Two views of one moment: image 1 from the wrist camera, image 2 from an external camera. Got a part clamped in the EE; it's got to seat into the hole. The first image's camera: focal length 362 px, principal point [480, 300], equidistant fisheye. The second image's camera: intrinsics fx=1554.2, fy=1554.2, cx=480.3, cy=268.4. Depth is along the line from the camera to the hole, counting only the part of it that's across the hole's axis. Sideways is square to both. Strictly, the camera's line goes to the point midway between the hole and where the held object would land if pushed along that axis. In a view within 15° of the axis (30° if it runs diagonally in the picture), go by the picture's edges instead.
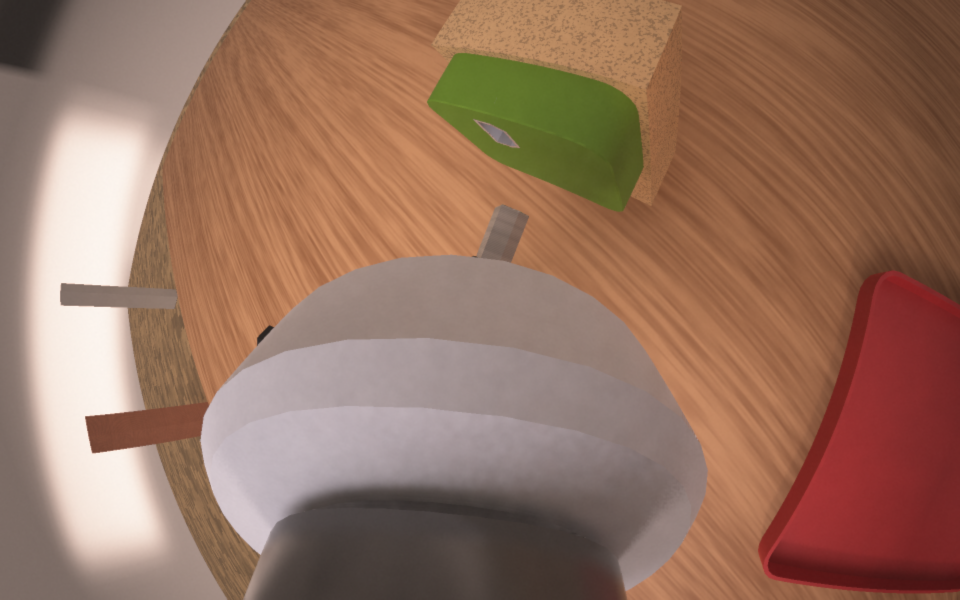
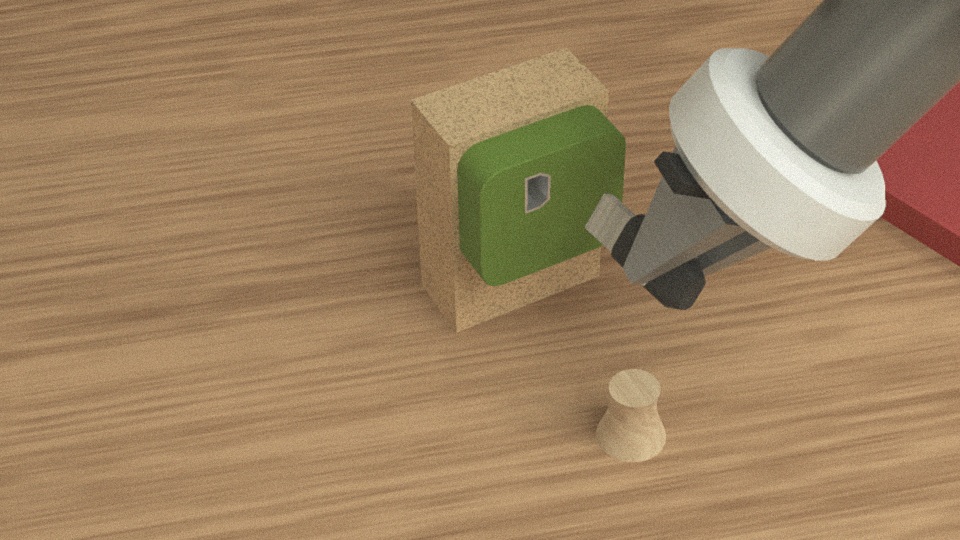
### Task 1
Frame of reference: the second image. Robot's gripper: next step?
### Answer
Swing the part's back end 5° to the left and 3° nearer to the camera, pivoting on its tip. Twist it 33° anticlockwise, as seen from its back end. Move the part 13.7 mm to the left and 9.1 mm nearer to the camera. Then slide it straight in.
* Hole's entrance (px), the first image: [499, 135]
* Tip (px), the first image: [512, 211]
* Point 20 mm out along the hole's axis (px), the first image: [471, 187]
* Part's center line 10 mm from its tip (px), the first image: [500, 241]
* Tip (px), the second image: [601, 211]
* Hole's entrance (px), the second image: [537, 191]
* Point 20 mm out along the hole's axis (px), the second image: [563, 221]
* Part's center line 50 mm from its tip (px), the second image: [682, 285]
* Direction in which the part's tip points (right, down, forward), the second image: [-0.56, -0.57, 0.60]
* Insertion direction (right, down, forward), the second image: [-0.47, -0.60, 0.64]
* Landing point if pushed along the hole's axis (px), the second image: [573, 179]
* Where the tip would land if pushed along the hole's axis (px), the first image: [542, 150]

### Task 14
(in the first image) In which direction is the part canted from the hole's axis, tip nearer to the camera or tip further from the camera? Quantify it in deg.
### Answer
Further, 3°
